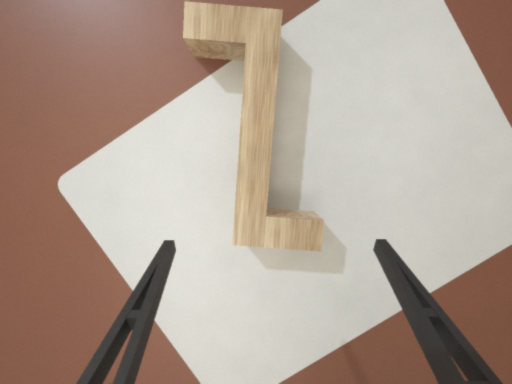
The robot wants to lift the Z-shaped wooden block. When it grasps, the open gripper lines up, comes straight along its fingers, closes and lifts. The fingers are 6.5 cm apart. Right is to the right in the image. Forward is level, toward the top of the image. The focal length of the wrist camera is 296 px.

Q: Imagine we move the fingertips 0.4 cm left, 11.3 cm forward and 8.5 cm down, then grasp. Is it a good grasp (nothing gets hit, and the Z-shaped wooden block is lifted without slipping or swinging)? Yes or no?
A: No
